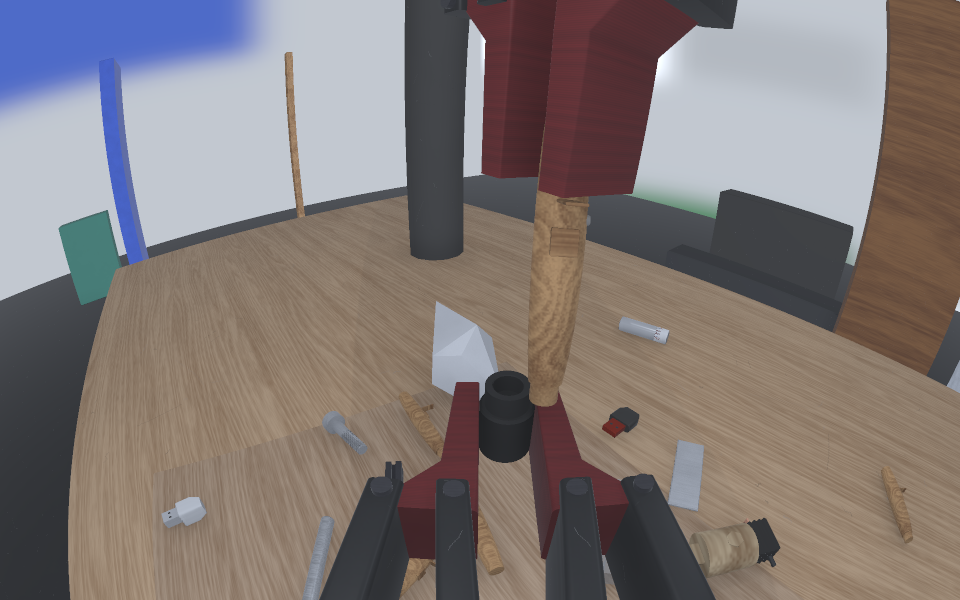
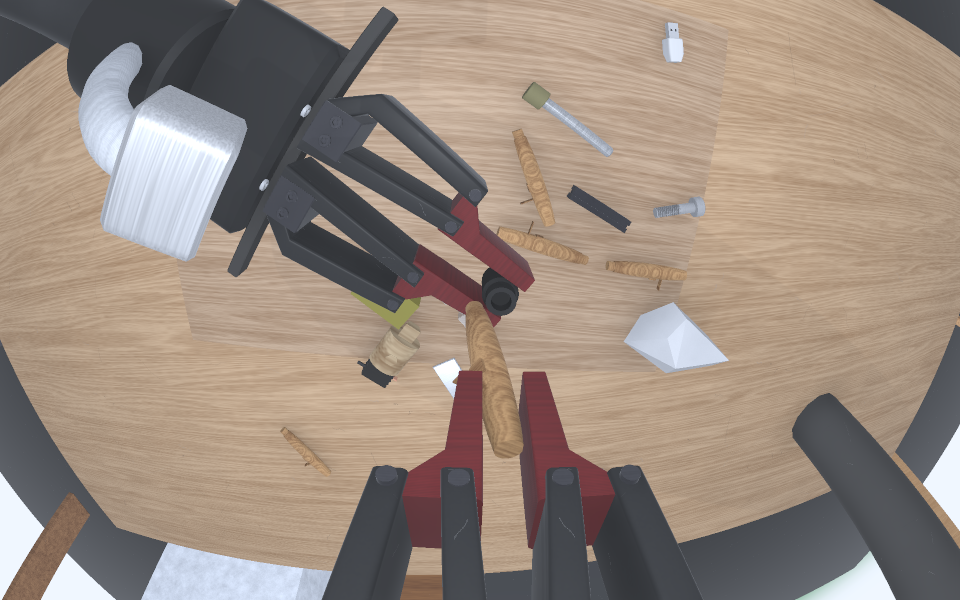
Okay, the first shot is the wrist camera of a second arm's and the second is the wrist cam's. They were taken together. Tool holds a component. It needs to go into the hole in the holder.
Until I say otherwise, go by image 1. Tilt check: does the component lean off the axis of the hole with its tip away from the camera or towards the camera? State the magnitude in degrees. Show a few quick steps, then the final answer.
If it were straight, the component would be seen about 48° from end-on
It's seen about 60° from end-on
Its tail end leans 60 - 48 = 12° away from the camera, so its tip points towards the camera
=> 12° towards

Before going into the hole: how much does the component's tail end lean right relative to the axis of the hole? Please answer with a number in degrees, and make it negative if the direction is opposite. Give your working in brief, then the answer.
Tip at (542, 399)
30 mm back along its center line: (555, 282)
If it were straight, that would be at (556, 293)
The difference has a component of 0.1 px left
At about 4.56 px/mm, that's 0.1 / 4.56 = 0.0 mm
Its tail end leans asin(0.0 / 30) = 0° that way
=> 0

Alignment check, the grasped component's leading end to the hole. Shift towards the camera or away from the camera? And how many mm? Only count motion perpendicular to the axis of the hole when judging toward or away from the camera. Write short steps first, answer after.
Image 1: tip at (542, 399), hole at (508, 385)
Image 2: tip at (474, 308), hole at (501, 301)
Let g be the gap along the axis, d the offset away from image 1's camera, and s the offset to the right in image 1
s ≈ 9.2 mm
In image 1 it looks -3.2 mm out along the axis: 0.76 g + 0.65 d - 0.04 s = -3.2
In image 2 it looks -11.0 mm across the axis (right is positive): 0.6 d - 0.8 s = -11.0
Solving: g = 1.5 mm, d = -6.1 mm
=> 6.1 mm away

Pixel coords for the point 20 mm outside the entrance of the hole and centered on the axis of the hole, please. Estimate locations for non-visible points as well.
(512, 320)

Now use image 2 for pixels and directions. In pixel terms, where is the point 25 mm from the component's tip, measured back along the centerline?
(483, 347)

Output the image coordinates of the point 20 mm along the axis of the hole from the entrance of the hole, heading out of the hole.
(503, 324)

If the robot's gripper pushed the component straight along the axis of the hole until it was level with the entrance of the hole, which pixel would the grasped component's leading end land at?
(474, 306)

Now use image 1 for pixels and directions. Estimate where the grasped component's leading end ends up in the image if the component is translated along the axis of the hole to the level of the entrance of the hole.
(542, 403)
